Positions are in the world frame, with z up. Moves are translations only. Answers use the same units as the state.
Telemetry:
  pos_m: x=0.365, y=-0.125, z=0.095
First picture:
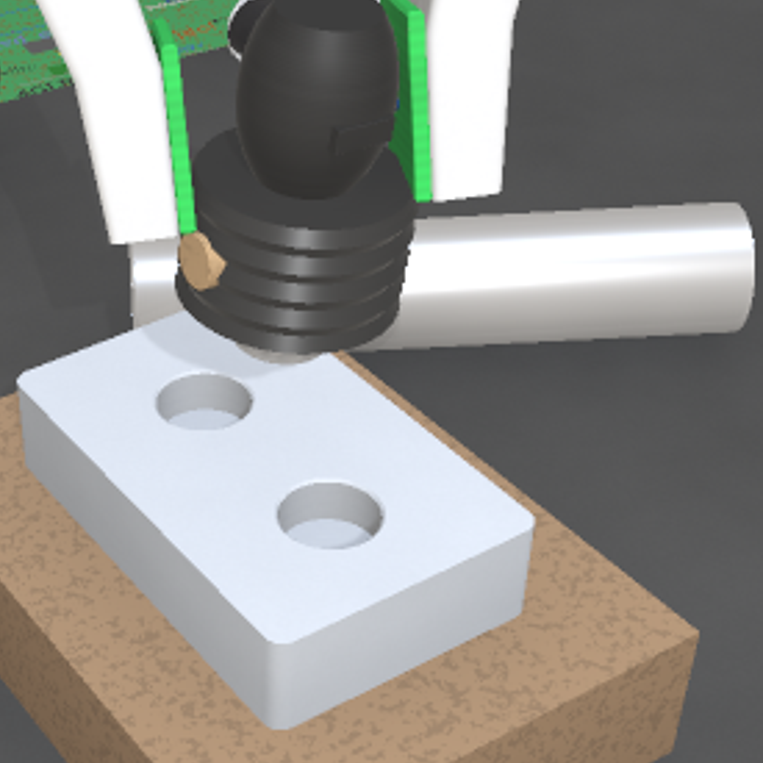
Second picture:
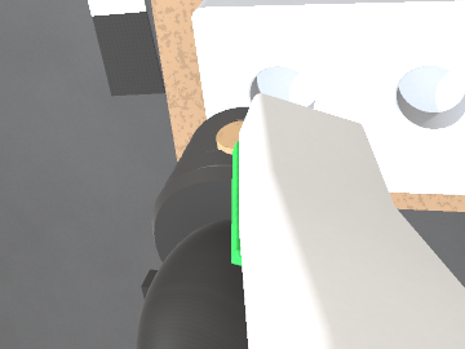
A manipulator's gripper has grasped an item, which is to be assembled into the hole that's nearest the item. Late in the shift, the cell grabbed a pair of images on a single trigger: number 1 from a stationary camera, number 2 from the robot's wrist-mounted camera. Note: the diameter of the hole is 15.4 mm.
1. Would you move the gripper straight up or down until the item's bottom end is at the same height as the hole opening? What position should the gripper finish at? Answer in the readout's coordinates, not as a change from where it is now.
x=0.365, y=-0.125, z=0.065
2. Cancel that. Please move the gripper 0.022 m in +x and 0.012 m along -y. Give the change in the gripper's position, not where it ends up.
x=0.022, y=-0.012, z=0.000
